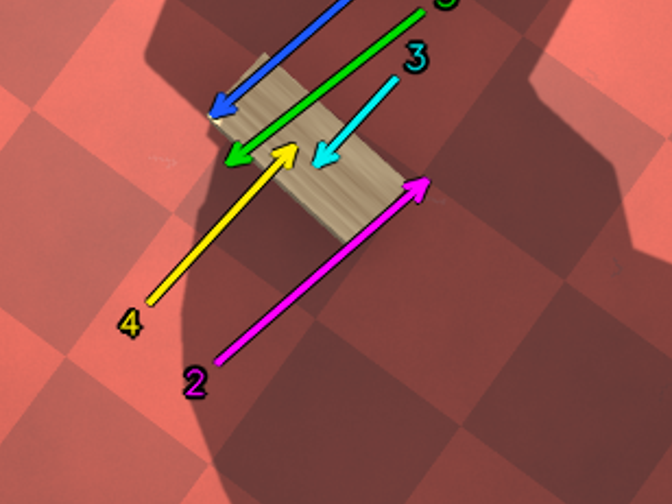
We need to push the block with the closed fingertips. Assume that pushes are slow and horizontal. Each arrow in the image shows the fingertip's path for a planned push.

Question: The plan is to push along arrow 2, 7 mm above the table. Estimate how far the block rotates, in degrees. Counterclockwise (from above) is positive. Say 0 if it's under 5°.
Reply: 56
